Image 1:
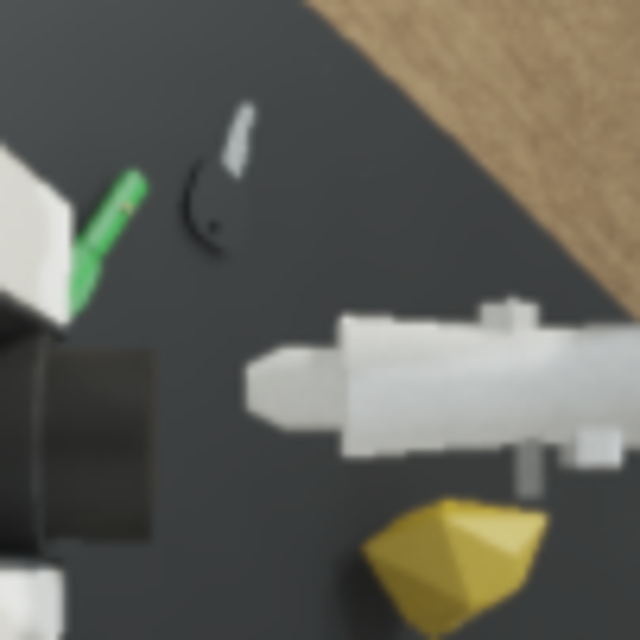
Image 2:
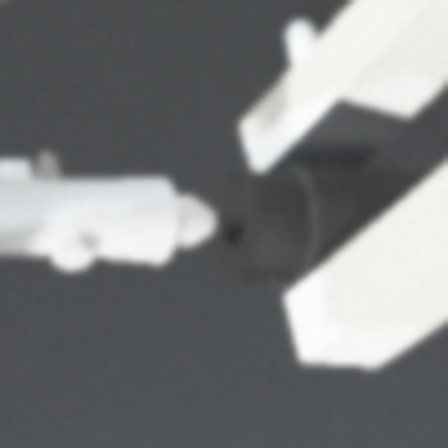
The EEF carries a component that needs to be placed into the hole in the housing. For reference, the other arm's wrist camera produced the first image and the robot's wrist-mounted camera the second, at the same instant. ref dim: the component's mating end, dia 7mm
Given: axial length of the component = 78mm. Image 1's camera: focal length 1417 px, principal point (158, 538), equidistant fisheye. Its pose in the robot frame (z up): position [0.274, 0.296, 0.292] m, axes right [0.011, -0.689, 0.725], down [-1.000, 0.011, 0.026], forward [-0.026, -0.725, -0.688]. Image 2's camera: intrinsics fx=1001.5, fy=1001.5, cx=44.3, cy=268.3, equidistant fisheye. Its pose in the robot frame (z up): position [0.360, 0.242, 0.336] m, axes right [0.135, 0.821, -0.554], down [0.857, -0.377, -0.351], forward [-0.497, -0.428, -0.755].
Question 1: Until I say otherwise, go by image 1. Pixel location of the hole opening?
(152, 444)

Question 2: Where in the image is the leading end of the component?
(248, 388)

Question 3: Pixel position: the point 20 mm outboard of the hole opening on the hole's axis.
(368, 447)

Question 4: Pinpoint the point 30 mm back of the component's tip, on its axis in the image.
(587, 386)

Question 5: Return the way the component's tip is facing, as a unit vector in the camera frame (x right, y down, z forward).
[-1.00, 0.01, 0.07]

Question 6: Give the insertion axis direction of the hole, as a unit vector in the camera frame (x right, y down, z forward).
[-1.00, -0.01, 0.03]

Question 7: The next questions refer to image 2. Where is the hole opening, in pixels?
(233, 224)

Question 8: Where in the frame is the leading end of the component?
(208, 221)

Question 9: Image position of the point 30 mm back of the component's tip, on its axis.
(17, 215)

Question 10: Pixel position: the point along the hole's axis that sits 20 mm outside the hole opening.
(116, 221)

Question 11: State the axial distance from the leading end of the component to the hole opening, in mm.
8.5 mm

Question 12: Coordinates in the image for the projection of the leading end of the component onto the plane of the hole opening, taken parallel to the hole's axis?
(258, 223)

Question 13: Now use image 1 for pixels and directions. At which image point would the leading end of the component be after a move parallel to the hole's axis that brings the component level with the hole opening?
(149, 387)

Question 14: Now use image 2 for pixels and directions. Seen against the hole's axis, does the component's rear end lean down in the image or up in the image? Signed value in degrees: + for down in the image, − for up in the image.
0

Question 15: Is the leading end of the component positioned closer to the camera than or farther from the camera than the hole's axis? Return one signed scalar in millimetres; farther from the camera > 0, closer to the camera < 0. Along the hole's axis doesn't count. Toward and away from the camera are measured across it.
-8.7

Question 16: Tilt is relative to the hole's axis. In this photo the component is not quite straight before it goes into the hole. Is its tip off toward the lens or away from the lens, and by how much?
Away from the lens, 3°

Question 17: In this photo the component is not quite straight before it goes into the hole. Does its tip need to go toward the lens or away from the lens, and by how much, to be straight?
Toward the lens, 3°

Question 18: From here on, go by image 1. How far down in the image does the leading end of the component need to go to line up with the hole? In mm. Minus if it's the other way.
5.1
